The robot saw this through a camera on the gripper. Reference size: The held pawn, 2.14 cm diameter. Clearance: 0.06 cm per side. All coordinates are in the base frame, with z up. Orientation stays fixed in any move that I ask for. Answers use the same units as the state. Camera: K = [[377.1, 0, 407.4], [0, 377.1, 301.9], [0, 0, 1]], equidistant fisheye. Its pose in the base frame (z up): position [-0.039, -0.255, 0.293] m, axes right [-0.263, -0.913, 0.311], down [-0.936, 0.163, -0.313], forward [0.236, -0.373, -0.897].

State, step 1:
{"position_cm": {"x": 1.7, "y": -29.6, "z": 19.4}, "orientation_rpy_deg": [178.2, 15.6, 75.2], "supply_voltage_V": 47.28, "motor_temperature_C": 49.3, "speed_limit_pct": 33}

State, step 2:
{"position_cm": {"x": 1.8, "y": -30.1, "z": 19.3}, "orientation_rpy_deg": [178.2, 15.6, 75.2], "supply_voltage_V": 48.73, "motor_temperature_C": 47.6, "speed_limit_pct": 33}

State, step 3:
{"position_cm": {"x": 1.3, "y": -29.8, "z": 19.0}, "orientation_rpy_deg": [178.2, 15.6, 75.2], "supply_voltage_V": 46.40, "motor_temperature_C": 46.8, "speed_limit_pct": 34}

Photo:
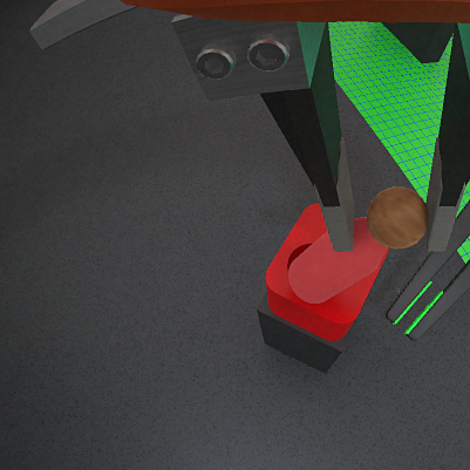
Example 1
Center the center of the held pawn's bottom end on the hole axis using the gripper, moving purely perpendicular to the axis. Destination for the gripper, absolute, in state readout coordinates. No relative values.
{"x": 2.4, "y": -30.1, "z": 19.0}

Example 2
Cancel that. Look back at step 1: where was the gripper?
{"x": 1.7, "y": -29.6, "z": 19.4}

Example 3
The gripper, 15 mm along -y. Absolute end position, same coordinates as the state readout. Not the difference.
{"x": 1.3, "y": -31.3, "z": 19.0}

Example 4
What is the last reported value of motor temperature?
46.8 C
